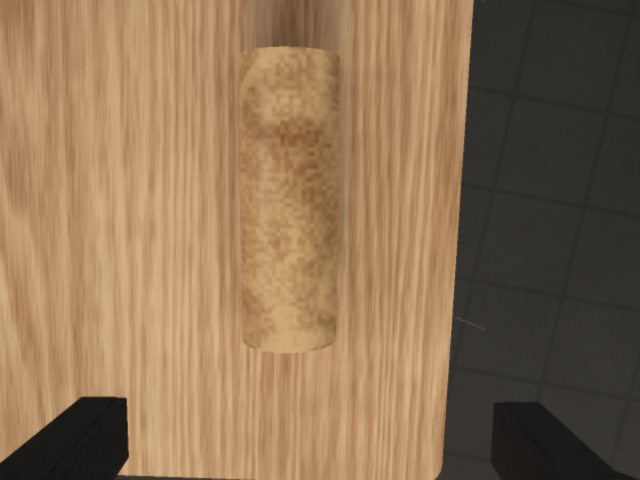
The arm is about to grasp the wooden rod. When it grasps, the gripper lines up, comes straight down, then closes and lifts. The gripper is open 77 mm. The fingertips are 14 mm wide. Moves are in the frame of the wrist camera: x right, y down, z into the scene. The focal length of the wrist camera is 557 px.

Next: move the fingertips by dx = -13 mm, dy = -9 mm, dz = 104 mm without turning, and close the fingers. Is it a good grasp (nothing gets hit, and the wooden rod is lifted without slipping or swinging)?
No.

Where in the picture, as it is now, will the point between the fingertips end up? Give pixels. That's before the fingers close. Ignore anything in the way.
(280, 318)

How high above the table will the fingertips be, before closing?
41 mm
